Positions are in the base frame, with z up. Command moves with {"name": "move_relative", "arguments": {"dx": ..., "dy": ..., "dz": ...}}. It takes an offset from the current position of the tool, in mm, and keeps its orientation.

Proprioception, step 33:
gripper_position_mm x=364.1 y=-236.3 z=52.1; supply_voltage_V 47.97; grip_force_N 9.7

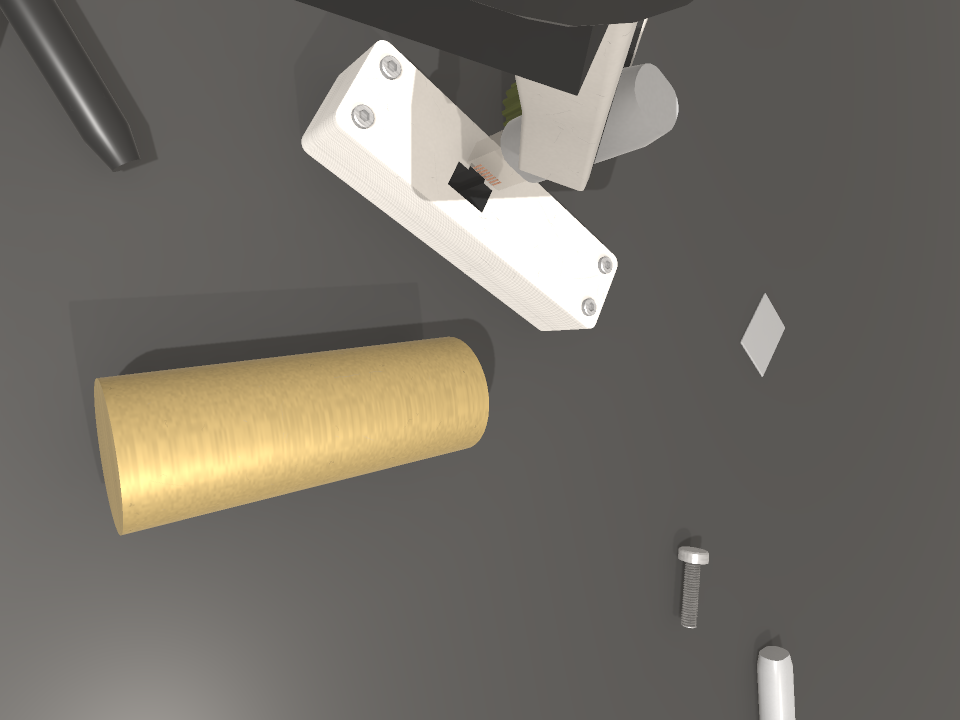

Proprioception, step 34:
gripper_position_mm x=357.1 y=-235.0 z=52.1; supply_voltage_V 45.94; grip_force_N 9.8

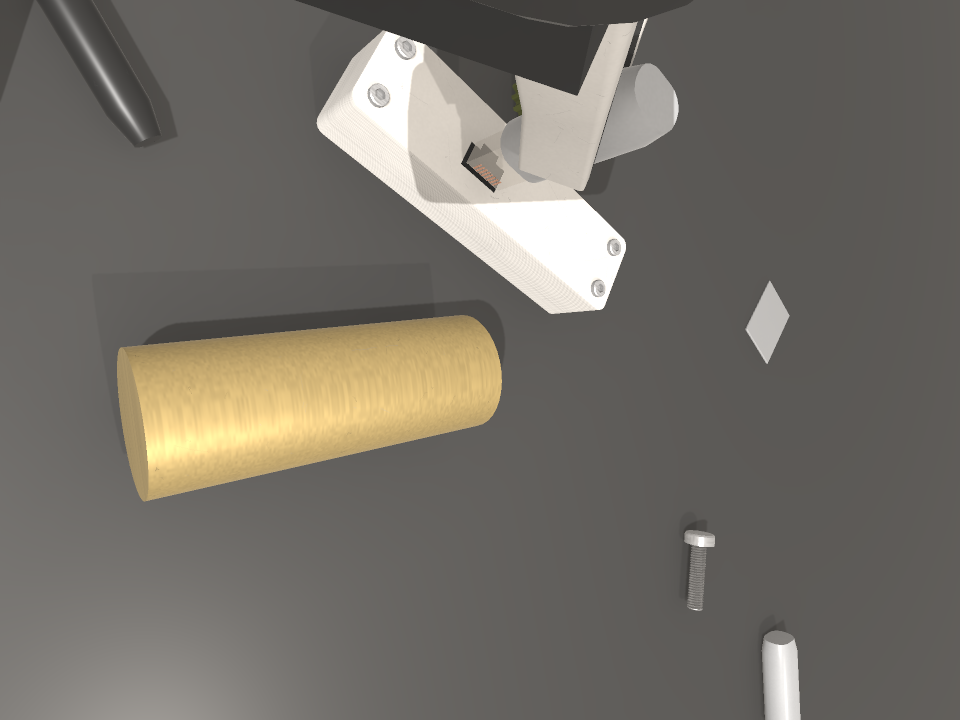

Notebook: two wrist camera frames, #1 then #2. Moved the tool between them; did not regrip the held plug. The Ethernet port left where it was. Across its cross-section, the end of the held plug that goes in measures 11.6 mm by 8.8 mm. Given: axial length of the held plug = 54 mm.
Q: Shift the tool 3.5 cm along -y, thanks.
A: {"name": "move_relative", "arguments": {"dx": 0.0, "dy": -35.0, "dz": 0.0}}
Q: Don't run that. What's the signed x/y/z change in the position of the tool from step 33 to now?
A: x=-7.0 y=1.3 z=0.0
